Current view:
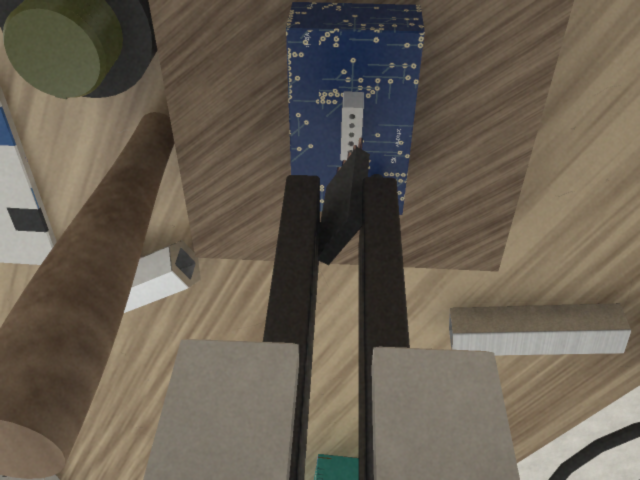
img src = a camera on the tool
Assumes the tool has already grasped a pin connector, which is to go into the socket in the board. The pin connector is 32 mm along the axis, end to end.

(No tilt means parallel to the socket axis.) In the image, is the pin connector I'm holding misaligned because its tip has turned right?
Yes
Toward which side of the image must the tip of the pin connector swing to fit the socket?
Left
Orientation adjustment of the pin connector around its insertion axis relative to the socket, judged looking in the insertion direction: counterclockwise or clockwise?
counterclockwise
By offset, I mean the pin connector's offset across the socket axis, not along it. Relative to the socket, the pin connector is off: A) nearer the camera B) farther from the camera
B
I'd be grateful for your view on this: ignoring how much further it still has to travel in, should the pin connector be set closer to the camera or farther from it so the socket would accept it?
closer
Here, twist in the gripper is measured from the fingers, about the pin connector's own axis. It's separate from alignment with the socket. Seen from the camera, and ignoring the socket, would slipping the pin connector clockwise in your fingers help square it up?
No
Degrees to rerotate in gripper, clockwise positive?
-29°
